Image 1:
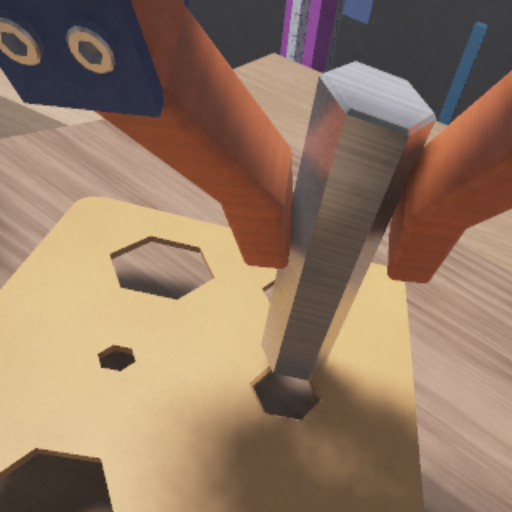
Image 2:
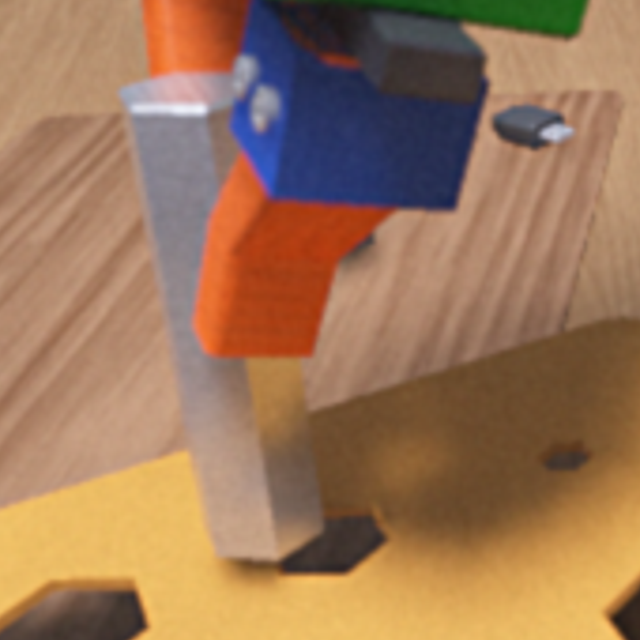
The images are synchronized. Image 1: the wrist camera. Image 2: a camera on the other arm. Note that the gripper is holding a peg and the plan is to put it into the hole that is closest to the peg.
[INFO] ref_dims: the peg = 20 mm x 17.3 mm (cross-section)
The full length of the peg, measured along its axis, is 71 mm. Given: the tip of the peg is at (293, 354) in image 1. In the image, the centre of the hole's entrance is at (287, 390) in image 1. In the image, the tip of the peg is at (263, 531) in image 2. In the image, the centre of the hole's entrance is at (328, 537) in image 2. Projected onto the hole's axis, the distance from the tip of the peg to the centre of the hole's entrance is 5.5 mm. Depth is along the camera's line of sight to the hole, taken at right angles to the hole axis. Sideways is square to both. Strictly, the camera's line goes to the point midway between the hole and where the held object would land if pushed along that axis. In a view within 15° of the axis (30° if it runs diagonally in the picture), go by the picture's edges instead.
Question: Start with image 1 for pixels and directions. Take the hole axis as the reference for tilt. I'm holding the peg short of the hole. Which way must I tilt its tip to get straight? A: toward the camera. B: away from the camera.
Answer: A
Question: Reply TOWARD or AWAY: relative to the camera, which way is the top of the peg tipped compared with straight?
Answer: TOWARD
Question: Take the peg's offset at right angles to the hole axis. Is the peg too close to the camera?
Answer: No.
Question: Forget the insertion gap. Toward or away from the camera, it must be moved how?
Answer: Toward the camera
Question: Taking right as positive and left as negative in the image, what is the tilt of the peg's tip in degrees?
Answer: -3°
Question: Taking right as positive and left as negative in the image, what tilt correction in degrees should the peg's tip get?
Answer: 3°
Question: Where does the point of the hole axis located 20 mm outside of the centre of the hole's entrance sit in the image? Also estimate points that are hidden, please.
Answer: (299, 342)
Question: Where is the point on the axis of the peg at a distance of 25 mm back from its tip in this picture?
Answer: (313, 295)
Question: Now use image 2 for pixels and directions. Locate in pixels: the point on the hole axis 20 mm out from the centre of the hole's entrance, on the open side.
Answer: (301, 438)
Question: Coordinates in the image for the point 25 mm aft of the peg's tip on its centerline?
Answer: (240, 393)
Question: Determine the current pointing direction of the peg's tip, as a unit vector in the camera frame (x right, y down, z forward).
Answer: [0.00, 0.84, 0.54]
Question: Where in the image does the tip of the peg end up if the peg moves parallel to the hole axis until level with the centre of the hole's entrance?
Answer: (272, 557)
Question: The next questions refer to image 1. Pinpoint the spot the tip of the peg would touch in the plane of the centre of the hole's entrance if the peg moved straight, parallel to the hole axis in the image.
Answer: (290, 366)
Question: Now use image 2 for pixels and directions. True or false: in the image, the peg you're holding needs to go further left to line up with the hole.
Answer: False
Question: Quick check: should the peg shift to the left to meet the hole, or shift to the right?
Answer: It should shift to the right.
